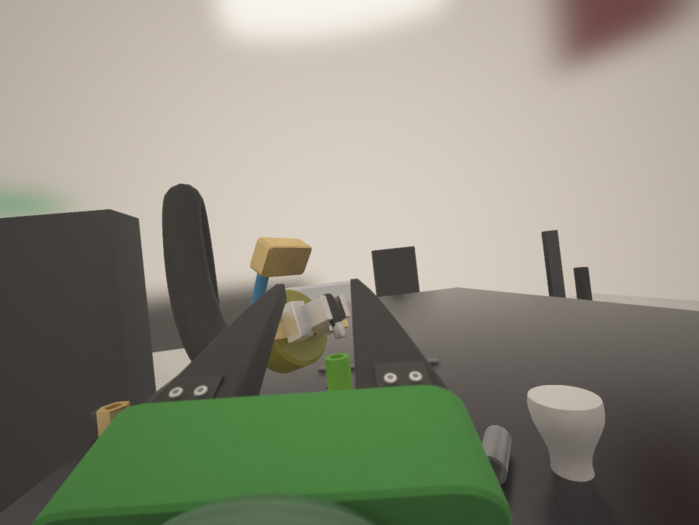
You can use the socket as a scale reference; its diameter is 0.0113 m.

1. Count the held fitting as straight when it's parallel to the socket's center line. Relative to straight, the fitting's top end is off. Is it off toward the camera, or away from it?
away
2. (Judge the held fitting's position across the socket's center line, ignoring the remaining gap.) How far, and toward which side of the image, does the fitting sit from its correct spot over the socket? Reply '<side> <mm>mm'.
right 6mm
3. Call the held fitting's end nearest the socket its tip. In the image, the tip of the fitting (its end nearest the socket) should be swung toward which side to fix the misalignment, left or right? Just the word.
left
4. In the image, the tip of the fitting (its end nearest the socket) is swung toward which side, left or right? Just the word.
right
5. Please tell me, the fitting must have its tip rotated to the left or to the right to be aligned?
To the left.
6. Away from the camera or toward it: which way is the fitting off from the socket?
away
